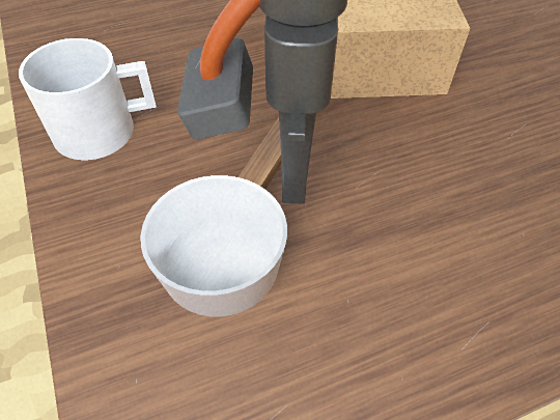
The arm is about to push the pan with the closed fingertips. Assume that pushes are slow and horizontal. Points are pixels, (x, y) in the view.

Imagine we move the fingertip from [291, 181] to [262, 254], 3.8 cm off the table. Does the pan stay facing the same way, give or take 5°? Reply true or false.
false
